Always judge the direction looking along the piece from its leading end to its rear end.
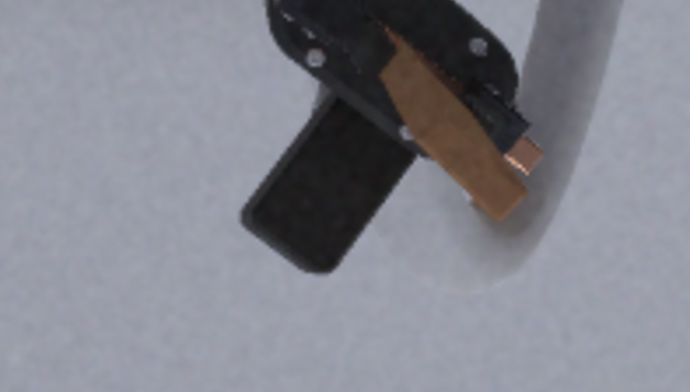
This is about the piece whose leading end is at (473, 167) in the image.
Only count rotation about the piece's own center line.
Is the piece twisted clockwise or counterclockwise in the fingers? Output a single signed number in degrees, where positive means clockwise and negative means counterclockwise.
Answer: 7
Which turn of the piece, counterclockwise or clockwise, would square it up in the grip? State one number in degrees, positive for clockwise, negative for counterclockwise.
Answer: -7
